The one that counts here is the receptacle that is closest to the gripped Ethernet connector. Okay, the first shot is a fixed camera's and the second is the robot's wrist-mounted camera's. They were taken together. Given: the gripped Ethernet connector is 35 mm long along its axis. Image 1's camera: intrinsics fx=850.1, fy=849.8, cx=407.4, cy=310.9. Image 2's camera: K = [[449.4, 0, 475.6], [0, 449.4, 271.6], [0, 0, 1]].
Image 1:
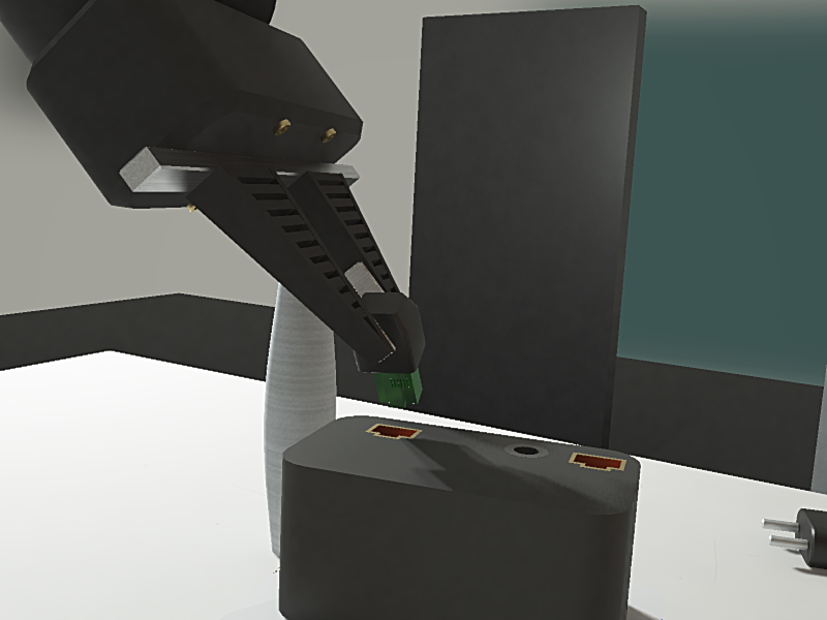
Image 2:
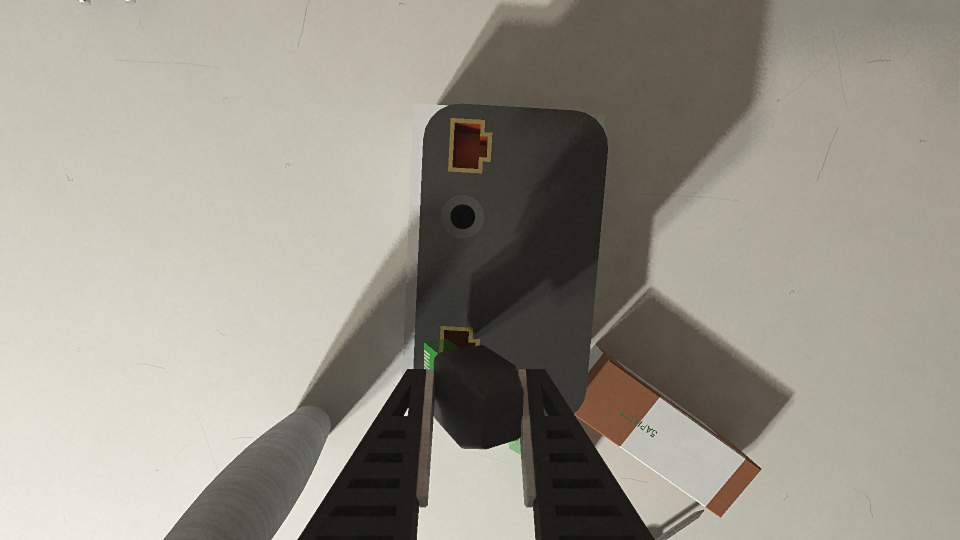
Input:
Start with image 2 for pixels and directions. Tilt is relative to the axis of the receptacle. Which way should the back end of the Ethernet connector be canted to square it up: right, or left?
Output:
It should be canted left.
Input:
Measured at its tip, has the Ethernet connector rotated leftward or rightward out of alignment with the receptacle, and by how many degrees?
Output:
Leftward, 29.7°
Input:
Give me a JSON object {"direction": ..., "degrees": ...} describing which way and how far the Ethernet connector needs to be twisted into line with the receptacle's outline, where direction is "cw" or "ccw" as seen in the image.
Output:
{"direction": "cw", "degrees": 3.3}
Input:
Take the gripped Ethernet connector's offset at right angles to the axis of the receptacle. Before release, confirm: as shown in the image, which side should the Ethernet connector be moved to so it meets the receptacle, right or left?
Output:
Right
